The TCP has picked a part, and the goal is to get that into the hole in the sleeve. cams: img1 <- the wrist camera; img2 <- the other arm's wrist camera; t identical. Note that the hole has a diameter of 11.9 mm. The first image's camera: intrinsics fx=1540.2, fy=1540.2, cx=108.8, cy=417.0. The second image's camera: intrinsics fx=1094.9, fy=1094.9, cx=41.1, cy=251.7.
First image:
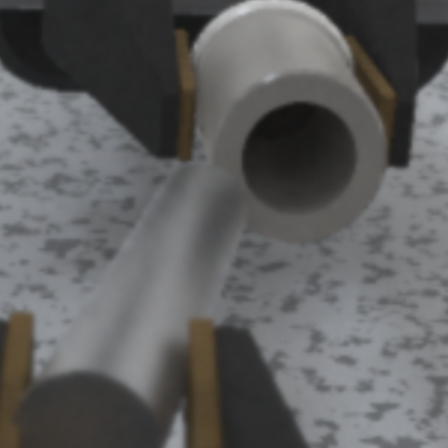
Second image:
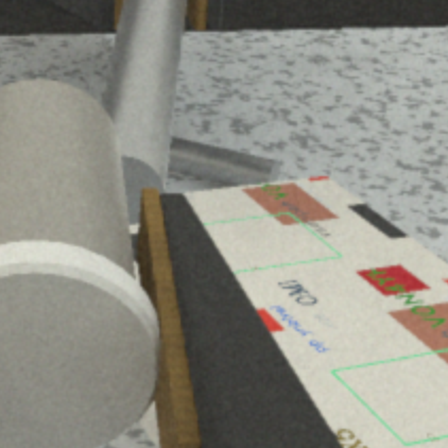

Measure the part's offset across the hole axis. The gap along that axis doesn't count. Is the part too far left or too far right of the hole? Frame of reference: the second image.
right

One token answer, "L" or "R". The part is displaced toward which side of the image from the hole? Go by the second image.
R

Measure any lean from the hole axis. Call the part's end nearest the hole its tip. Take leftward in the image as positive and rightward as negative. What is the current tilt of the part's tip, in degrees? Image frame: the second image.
9°

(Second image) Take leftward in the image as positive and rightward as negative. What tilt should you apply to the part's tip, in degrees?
-9°

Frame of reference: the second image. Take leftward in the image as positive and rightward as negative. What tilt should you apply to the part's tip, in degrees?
-9°

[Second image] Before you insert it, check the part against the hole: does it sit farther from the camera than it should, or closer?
Farther

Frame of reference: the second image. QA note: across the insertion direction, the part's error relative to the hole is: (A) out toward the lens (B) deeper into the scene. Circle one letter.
B

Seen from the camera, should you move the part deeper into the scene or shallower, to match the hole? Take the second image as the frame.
Shallower

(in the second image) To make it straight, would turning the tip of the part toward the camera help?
Yes

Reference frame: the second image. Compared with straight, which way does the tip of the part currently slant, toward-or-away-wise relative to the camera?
Away from the camera
